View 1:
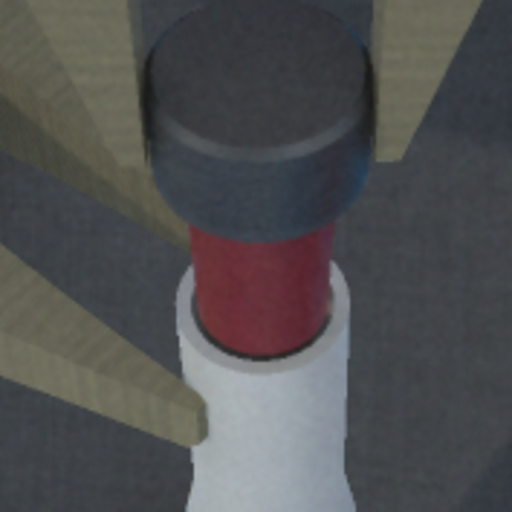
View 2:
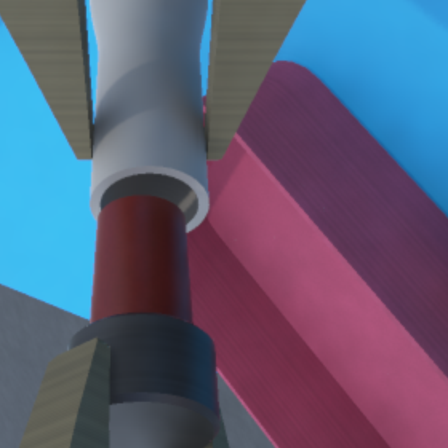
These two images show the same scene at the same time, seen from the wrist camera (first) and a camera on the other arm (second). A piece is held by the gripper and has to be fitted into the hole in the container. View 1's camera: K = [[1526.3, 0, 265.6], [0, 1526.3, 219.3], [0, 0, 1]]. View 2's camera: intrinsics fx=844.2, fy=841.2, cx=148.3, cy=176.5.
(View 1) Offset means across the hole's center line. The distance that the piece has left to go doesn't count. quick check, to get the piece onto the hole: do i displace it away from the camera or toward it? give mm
away from the camera, 2.1 mm
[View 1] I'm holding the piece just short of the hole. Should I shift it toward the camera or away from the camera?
I should shift it away from the camera.
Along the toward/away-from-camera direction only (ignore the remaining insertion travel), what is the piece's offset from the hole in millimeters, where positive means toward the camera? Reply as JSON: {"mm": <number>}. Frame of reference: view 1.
{"mm": 2.1}
